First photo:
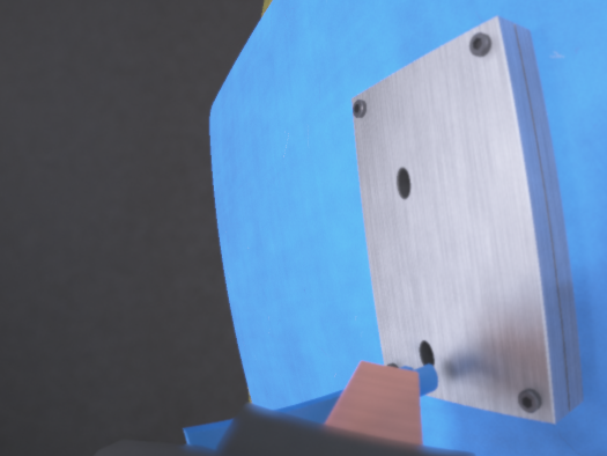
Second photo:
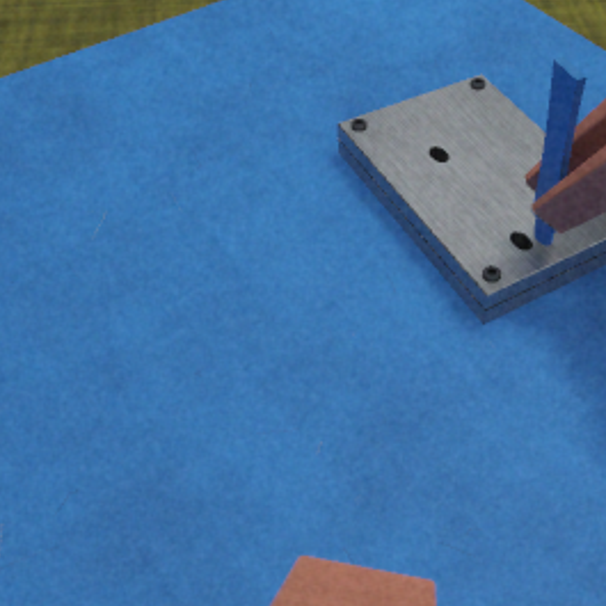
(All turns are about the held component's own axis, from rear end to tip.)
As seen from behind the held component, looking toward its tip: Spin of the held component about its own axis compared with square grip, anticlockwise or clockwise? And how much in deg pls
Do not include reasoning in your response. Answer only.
Anticlockwise, 25°
